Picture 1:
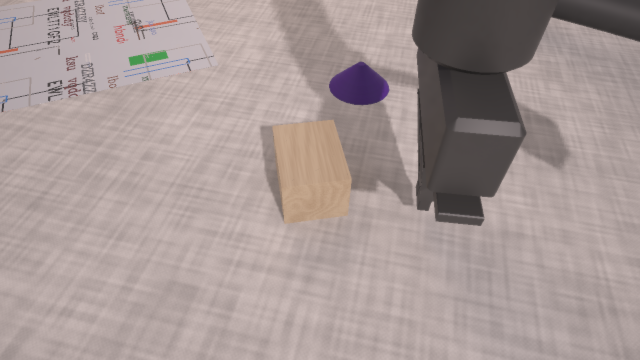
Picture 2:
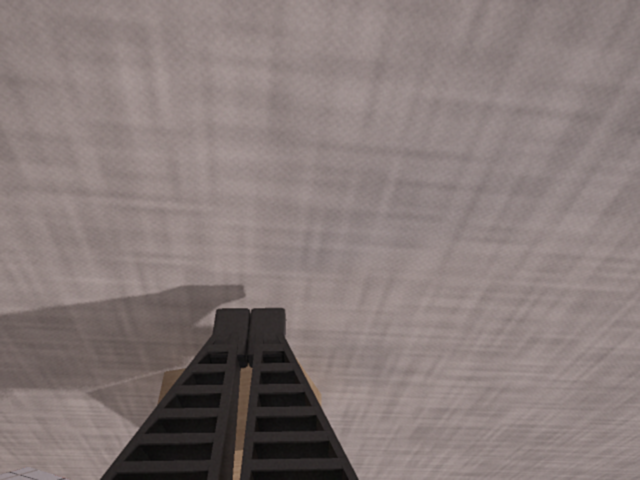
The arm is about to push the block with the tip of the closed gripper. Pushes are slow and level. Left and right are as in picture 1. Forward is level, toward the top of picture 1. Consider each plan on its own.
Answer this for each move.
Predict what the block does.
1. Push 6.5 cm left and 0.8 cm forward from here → It slides, and turns clockwise by about 15° (seen from above).
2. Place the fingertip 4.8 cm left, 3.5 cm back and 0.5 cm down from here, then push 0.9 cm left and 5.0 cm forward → It slides, and turns counterclockwise by about 40° (seen from above).
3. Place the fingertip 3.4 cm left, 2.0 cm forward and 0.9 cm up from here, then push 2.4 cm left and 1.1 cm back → It slides, and turns clockwise by about 20° (seen from above).
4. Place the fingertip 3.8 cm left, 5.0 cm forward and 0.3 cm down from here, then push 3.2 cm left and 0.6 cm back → It slides, and turns counterclockwise by about 30° (seen from above).
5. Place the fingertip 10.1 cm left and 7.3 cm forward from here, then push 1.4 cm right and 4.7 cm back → It slides, and turns counterclockwise by about 35° (seen from above).
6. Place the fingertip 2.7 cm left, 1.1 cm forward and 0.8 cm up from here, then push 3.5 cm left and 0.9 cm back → It slides, and turns clockwise by about 25° (seen from above).
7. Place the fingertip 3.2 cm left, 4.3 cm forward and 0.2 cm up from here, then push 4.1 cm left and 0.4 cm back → It slides, and turns counterclockwise by about 25° (seen from above).
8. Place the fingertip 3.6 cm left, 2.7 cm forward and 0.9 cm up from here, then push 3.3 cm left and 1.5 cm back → It slides, and turns clockwise by about 15° (seen from above).
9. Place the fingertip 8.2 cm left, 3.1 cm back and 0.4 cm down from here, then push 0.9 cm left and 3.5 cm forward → It slides, and turns clockwise by about 35° (seen from above).
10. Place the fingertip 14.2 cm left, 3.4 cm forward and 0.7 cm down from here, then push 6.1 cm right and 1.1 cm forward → It slides, and turns clockwise by about 30° (seen from above).
